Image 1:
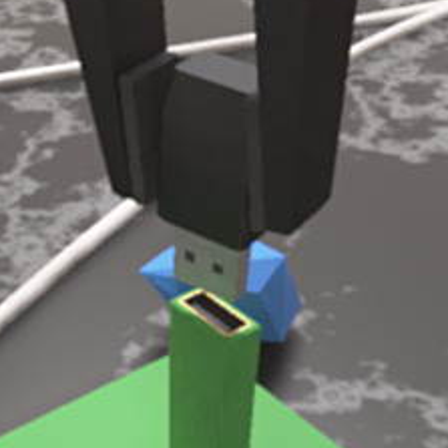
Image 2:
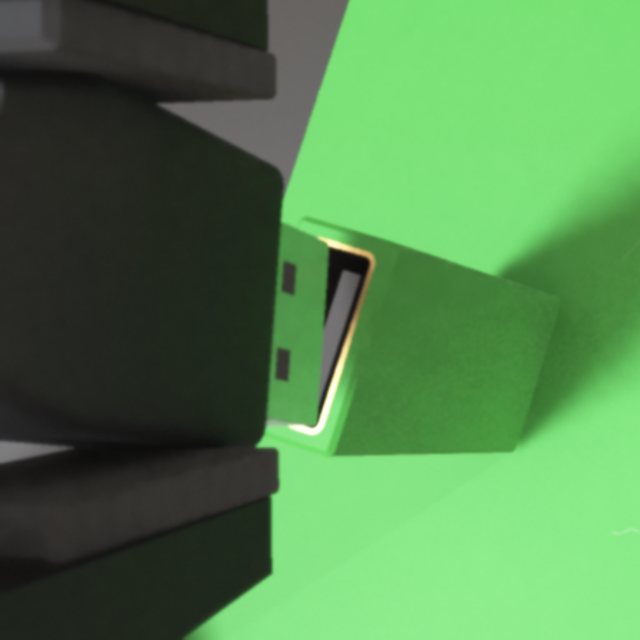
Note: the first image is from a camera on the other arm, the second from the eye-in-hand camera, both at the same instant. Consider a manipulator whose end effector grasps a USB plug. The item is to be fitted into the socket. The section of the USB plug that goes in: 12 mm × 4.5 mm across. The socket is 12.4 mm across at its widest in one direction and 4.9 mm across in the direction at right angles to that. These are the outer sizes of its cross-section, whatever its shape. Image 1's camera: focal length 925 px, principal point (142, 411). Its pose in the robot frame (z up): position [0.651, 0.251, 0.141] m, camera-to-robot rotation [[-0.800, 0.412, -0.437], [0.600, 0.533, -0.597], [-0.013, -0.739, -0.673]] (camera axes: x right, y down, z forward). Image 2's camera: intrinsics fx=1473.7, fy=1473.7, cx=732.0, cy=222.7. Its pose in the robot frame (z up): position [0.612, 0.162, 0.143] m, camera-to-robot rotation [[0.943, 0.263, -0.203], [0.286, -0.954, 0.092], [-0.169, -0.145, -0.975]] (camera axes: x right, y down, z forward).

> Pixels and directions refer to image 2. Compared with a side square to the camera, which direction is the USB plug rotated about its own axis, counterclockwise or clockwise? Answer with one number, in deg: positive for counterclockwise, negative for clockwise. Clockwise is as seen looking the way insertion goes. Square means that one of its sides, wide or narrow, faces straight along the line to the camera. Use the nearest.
15.3
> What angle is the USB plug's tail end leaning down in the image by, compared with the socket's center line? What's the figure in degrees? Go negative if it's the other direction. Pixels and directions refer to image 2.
-3.2
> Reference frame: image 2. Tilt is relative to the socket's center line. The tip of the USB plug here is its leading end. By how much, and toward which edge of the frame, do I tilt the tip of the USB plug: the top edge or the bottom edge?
3.2° toward the top edge
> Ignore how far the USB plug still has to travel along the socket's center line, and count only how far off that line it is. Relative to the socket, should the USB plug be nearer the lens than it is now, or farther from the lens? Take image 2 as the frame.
Farther
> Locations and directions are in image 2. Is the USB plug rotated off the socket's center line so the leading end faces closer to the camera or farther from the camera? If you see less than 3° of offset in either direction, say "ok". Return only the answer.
ok
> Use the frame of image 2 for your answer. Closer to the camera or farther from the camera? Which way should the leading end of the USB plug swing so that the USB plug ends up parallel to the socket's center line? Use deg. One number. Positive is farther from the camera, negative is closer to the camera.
-0.8
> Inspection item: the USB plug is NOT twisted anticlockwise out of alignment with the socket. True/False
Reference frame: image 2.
False
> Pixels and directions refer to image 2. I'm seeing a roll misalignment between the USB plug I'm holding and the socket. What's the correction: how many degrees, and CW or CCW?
16.7° CW
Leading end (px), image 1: (209, 284)
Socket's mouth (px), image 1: (214, 312)
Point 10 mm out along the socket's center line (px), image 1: (217, 262)
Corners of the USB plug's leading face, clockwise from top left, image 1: (171, 277), (186, 264), (247, 291), (232, 305)
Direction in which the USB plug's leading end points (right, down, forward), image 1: [-0.02, 0.71, 0.71]
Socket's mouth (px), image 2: (313, 334)
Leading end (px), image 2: (291, 333)
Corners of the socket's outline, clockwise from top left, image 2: (310, 239), (372, 258), (317, 431), (254, 410)
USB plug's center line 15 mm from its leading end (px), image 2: (172, 298)
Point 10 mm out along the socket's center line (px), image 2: (242, 323)
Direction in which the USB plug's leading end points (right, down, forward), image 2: [0.15, 0.20, 0.97]
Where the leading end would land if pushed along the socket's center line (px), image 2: (334, 339)
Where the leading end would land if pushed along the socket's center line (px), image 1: (207, 315)
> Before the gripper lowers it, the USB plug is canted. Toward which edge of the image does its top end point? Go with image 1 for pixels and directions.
Right
